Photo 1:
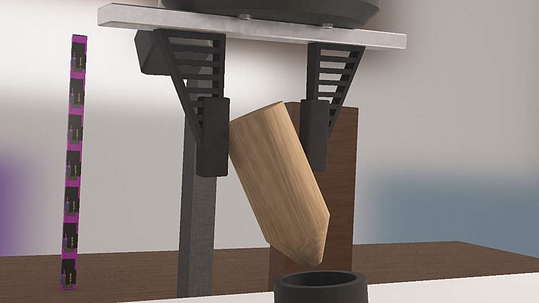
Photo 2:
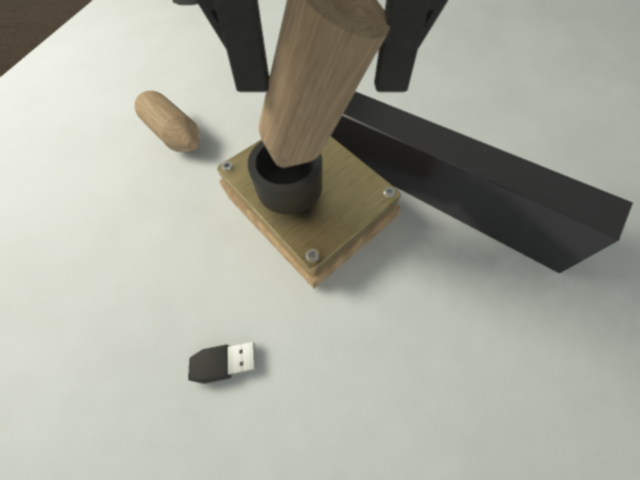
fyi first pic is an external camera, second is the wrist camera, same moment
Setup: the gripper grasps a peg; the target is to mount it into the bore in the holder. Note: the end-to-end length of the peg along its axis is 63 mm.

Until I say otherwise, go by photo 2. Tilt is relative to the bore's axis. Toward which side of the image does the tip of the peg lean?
Left
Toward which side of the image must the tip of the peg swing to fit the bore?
Right
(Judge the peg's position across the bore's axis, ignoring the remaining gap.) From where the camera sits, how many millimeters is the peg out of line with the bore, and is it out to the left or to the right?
1.2 mm, to the left
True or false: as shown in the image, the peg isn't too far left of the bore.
False
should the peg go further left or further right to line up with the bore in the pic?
further right
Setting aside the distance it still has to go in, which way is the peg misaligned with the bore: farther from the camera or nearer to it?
Nearer
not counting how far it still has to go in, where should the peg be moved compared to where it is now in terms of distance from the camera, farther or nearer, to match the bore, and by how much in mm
farther, 4.3 mm
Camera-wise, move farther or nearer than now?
Farther
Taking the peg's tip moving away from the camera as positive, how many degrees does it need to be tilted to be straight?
-6°
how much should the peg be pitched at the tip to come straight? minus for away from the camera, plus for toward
+6°
